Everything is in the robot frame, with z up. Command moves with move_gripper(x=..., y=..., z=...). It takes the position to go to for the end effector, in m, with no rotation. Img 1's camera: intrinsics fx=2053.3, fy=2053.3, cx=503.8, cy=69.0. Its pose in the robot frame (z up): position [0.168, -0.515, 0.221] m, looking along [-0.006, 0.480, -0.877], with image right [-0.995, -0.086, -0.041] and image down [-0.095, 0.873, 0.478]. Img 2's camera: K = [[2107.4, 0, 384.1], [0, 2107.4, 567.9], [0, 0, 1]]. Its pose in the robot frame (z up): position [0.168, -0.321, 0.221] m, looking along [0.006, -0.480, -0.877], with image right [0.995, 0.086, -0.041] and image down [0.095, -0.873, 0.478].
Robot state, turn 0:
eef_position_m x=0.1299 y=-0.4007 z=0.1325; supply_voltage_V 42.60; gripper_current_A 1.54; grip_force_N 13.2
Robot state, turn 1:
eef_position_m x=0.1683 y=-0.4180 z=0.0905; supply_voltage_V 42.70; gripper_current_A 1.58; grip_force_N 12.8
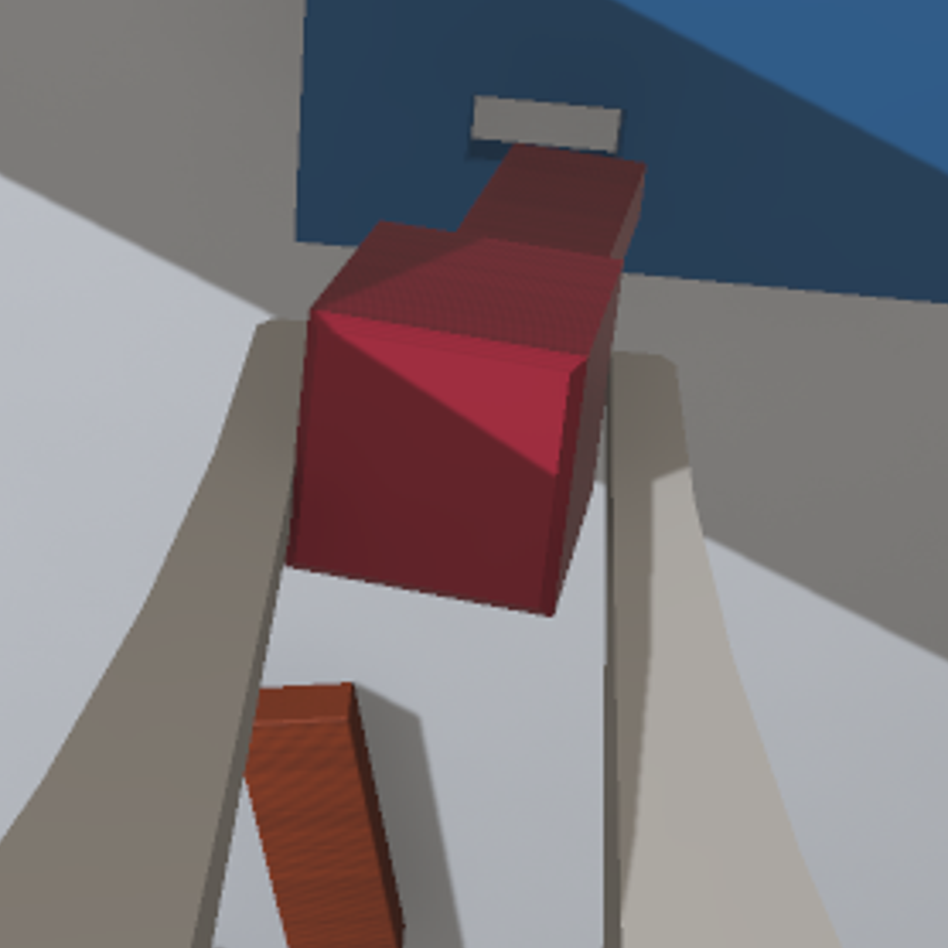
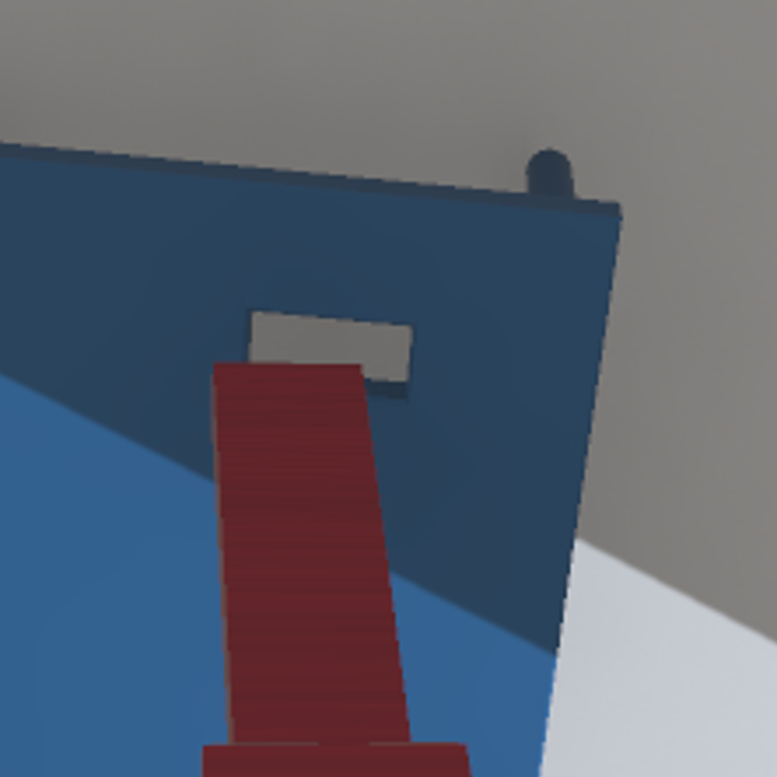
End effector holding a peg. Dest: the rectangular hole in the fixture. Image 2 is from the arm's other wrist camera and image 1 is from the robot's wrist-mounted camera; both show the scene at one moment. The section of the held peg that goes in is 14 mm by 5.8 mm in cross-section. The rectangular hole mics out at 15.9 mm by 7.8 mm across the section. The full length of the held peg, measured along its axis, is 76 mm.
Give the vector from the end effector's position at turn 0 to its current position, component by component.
x=0.0384 y=-0.0173 z=-0.0420
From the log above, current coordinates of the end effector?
x=0.1683 y=-0.4180 z=0.0905
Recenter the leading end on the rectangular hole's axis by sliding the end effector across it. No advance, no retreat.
move_gripper(x=0.1719, y=-0.4182, z=0.0905)
